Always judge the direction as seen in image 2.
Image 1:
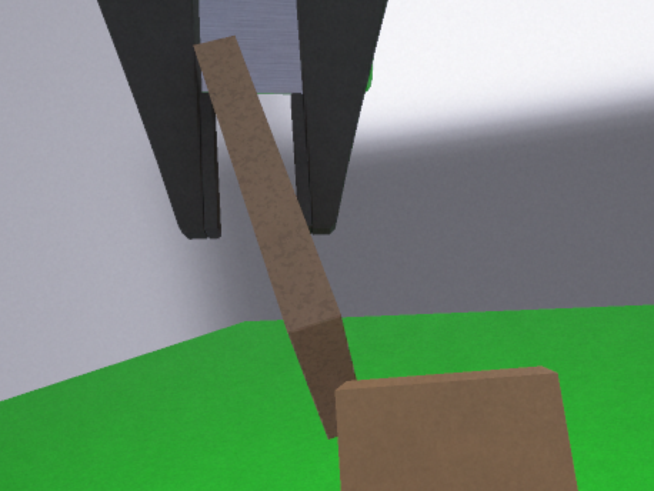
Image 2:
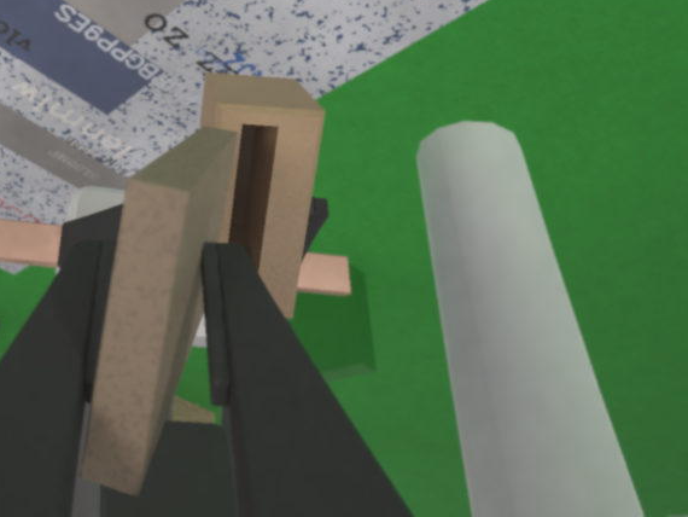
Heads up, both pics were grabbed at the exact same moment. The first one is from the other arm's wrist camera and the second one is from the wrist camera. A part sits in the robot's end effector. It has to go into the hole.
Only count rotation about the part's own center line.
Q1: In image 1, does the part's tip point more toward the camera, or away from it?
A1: toward
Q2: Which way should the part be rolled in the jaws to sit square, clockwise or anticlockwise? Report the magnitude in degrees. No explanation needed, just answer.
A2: anticlockwise, 8.6°
